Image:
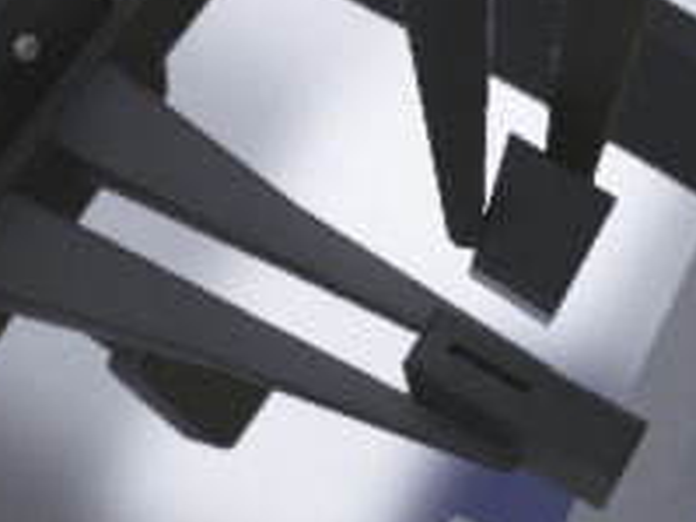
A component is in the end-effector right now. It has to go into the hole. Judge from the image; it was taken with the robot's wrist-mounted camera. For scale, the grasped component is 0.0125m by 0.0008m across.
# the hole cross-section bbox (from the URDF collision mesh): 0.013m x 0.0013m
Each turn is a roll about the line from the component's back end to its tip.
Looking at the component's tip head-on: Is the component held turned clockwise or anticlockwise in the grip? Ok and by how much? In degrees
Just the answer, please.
Anticlockwise, 27°
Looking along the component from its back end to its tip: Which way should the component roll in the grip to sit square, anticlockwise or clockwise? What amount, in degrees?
Anticlockwise, 27°
